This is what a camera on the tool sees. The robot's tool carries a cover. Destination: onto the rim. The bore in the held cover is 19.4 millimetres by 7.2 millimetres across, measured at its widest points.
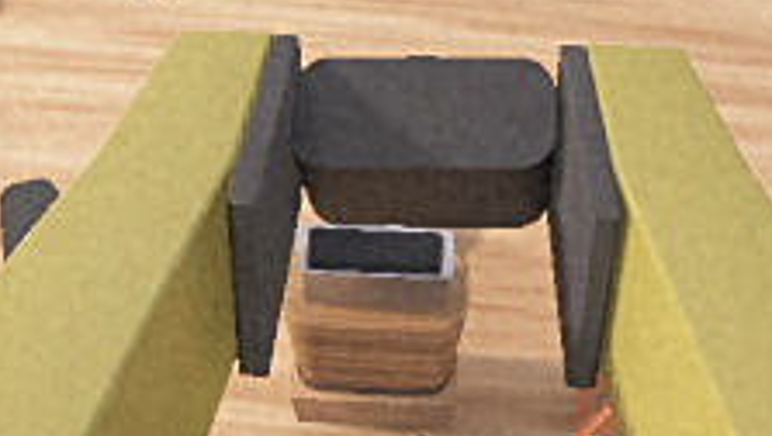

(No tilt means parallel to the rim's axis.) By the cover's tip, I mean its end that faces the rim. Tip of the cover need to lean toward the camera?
No
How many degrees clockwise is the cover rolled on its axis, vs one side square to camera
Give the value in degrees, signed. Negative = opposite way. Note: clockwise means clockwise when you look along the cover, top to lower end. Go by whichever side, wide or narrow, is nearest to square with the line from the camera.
8
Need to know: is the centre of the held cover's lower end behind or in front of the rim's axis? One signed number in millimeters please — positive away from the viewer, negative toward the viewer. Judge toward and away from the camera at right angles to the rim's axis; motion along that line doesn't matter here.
0
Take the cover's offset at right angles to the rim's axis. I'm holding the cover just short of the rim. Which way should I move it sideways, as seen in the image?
Left.
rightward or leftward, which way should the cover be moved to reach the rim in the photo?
leftward
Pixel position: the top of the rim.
(375, 251)
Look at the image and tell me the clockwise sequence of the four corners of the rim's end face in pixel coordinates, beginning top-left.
(299, 223), (454, 230), (452, 279), (295, 272)
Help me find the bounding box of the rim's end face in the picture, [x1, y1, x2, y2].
[295, 223, 454, 279]
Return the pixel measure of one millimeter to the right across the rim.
8.6
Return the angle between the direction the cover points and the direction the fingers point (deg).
58
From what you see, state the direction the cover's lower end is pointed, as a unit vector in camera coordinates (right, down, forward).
[0.07, 0.45, 0.89]
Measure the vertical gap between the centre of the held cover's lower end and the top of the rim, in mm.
25
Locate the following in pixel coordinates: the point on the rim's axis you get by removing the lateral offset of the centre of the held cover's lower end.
(376, 170)
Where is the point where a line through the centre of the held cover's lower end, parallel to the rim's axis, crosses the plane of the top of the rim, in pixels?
(420, 256)
